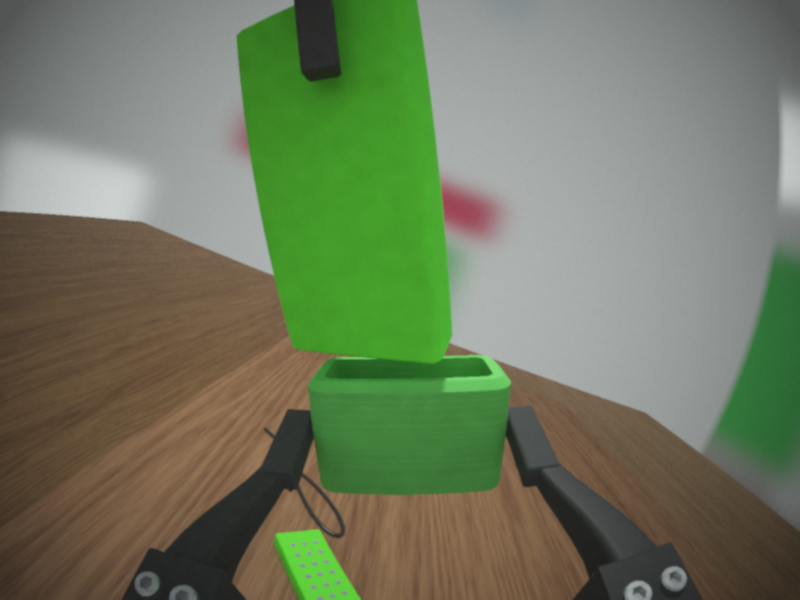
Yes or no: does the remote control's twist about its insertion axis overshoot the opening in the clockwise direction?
Yes
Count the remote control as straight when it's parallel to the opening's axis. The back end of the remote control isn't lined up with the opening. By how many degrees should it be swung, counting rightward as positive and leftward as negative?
+6°
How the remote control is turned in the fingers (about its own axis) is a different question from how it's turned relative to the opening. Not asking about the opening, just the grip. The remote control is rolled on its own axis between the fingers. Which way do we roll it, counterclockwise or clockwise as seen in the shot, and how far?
Counterclockwise, 24°
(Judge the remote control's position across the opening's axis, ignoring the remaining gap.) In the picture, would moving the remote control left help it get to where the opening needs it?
No
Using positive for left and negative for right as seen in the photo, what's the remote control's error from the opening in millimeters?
+11 mm
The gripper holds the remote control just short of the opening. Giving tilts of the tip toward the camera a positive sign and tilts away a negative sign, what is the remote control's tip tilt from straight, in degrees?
-14°
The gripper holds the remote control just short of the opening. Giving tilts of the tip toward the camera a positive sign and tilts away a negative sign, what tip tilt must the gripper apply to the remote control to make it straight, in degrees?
+14°
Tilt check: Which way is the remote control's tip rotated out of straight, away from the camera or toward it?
The tip is rotated 14° away from the camera.
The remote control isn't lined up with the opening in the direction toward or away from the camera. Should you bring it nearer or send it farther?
Nearer
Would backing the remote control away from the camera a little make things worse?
Yes
